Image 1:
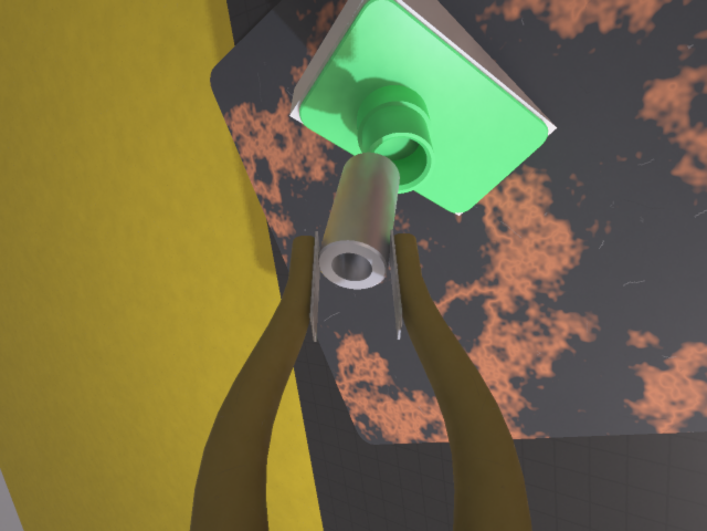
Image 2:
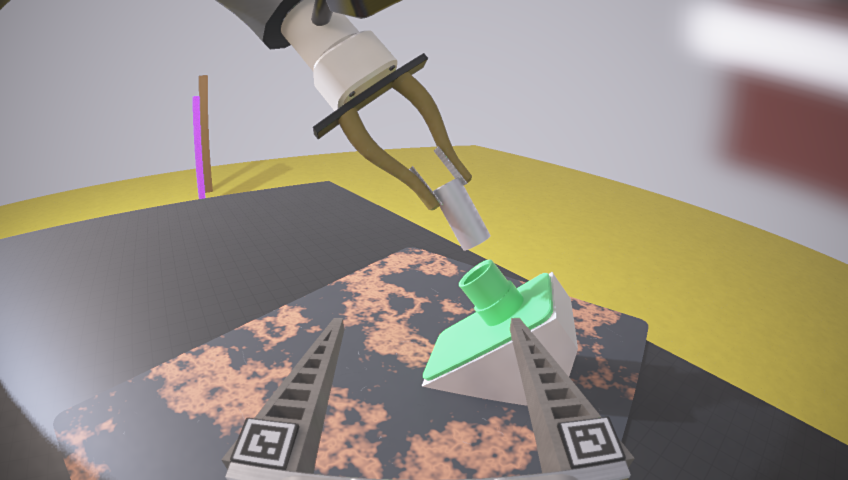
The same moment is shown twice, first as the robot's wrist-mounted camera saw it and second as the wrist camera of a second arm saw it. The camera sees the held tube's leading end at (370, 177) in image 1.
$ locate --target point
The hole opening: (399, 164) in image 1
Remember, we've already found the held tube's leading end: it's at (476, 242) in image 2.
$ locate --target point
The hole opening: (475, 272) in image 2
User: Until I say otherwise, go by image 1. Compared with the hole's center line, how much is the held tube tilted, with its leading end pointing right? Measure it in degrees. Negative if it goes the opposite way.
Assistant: 10
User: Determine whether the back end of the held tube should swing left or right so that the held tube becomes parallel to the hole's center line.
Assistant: Right
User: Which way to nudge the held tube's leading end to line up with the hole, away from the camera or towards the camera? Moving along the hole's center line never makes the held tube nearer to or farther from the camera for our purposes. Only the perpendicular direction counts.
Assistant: Away
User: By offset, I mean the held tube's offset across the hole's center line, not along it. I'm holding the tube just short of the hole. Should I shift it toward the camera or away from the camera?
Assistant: I should shift it away from the camera.
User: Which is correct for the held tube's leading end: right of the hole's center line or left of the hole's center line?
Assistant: Left
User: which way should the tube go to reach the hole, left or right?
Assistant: right
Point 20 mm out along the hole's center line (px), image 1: (403, 193)
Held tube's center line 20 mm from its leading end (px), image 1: (363, 210)
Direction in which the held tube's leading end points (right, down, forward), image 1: [0.14, -0.72, 0.68]
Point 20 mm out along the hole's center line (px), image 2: (459, 252)
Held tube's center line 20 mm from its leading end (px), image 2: (463, 218)
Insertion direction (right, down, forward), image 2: [0.62, 0.78, 0.12]
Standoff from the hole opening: 18 mm
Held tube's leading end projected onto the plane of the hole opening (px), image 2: (491, 261)
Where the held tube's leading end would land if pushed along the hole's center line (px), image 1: (369, 151)
